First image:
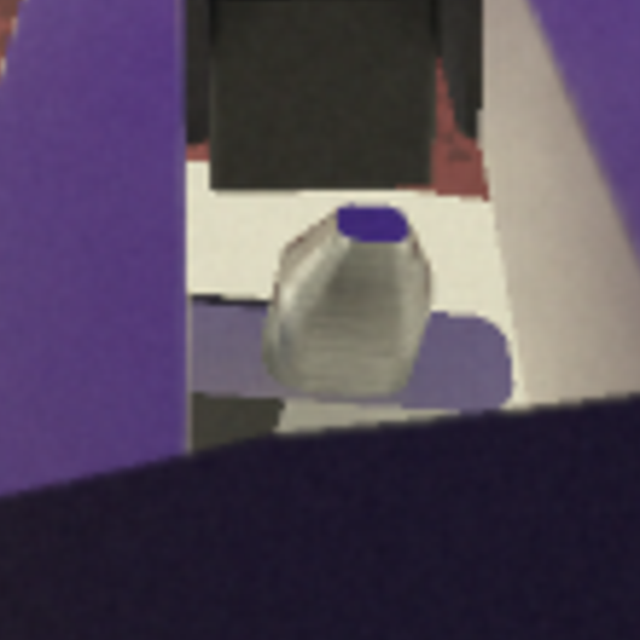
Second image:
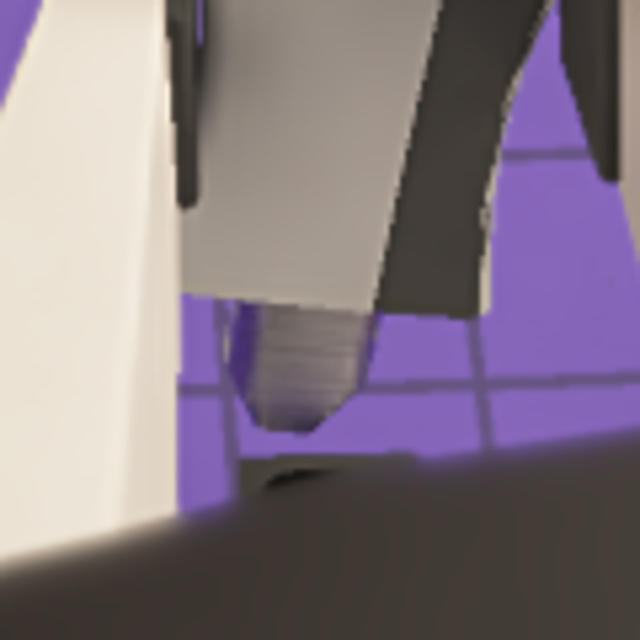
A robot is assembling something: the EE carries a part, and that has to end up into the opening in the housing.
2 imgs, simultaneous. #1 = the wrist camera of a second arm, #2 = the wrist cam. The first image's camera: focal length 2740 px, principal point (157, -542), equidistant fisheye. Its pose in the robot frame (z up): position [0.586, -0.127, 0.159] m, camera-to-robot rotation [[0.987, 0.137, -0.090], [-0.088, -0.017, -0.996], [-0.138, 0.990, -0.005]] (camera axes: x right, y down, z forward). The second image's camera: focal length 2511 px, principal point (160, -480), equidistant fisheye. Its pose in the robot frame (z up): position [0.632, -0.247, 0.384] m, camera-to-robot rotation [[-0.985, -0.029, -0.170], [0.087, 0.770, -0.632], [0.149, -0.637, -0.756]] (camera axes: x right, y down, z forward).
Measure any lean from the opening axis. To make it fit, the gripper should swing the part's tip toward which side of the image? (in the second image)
Right
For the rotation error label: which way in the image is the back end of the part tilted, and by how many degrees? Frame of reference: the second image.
Right, 8°
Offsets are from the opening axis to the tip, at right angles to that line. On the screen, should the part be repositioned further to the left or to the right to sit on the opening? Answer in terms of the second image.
It should be repositioned further to the right.
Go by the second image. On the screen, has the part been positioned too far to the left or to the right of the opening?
It has been positioned too far to the left.
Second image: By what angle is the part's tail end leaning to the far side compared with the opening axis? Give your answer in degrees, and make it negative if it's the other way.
10
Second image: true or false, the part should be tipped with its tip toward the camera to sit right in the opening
false
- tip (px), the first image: (372, 223)
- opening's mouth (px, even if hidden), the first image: (317, 139)
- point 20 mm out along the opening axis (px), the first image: (314, 366)
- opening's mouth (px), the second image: (332, 506)
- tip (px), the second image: (283, 418)
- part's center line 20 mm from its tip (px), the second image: (330, 201)
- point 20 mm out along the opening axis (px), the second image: (342, 328)
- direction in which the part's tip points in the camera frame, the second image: [-0.14, 0.94, 0.31]
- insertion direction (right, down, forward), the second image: [0.01, 0.89, 0.46]
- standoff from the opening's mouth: 8.6 mm
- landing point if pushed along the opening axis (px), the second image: (280, 491)
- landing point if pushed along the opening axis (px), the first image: (375, 122)
